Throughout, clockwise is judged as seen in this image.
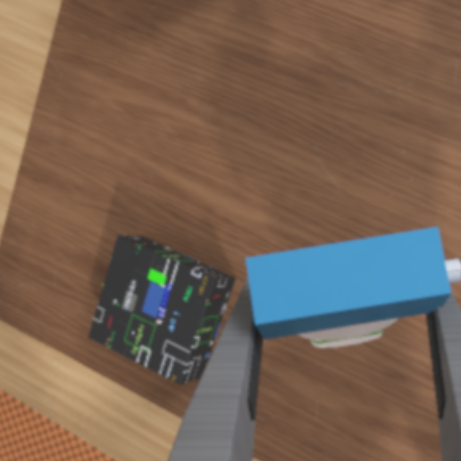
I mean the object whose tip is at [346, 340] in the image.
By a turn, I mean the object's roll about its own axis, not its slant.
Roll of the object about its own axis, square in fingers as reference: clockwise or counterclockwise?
counterclockwise
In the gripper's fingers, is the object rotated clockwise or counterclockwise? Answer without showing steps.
counterclockwise
